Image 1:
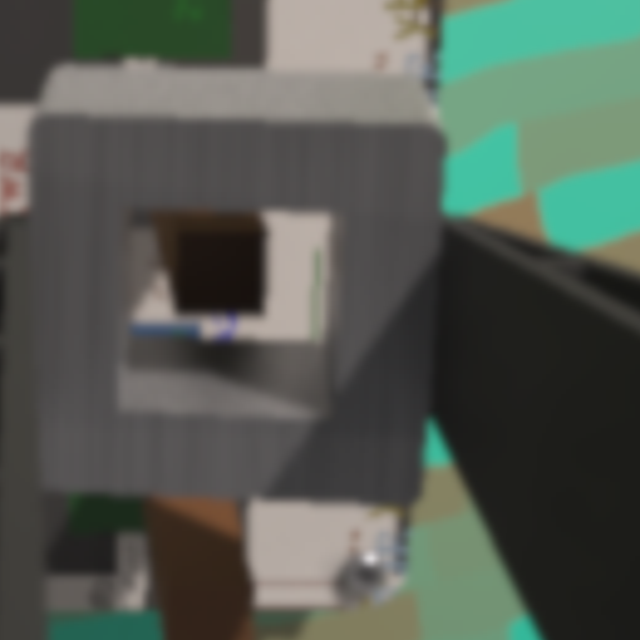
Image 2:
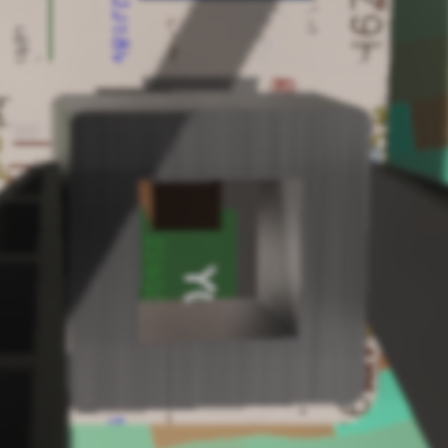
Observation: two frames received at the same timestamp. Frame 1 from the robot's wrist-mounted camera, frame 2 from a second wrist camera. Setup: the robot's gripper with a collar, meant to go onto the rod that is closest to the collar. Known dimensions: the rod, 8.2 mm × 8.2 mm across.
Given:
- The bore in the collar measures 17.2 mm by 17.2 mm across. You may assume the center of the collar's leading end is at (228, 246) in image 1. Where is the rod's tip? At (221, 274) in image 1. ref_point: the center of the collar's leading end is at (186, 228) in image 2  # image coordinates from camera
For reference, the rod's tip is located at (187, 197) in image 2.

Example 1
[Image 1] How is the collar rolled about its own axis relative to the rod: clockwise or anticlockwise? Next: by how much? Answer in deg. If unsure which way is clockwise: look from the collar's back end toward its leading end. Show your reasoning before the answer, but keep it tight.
Across its leading end, its midline runs from (47, 239) to (414, 252)
Matched to the rod, that would run from (47, 239) to (414, 252)
So it's rolled about 0°
Answer: 0°
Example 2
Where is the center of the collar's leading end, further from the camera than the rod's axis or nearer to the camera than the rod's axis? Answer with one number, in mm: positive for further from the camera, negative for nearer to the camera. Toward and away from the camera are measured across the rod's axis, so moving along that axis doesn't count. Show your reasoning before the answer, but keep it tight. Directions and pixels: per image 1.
Image 1: leading end at (228, 246), rod at (221, 274)
Image 2: leading end at (186, 228), rod at (187, 197)
Let g be the gap along the axis, d the offset away from image 1's camera, and s the offset to the right in image 1
s ≈ 1.4 mm
In image 1 it looks -2.2 mm out along the axis: 0.35 g + 0.94 d - 0.01 s = -2.2
In image 2 it looks 3.1 mm out along the axis: 0.21 g - 0.97 d - 0.15 s = 3.1
Solving: g = 1.8 mm, d = -3.0 mm
Answer: -3.0
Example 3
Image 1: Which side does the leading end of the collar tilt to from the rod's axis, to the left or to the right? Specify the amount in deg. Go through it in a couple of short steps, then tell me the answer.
Leading end at (228, 246)
10 mm back along its center line: (228, 284)
If it were straight, that would be at (242, 284)
The difference has a component of 13.0 px to the left
At about 12.16 px/mm, that's 13.0 / 12.16 = 1.1 mm
Its back end leans asin(1.1 / 10) = 6° that way, so its leading end points to the right
Answer: 6° right
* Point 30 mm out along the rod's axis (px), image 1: (266, 409)
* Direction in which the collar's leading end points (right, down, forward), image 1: [0.11, -0.28, 0.95]
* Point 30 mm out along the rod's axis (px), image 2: (218, 254)
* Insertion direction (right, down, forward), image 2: [0.00, -0.14, 0.99]
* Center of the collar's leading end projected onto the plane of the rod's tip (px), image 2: (184, 224)
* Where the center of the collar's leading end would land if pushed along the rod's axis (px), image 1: (226, 239)
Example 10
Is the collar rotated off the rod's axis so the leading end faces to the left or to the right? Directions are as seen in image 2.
Left
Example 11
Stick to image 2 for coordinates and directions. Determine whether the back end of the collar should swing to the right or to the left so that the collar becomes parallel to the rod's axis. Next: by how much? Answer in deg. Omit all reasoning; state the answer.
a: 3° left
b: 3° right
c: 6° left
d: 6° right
c
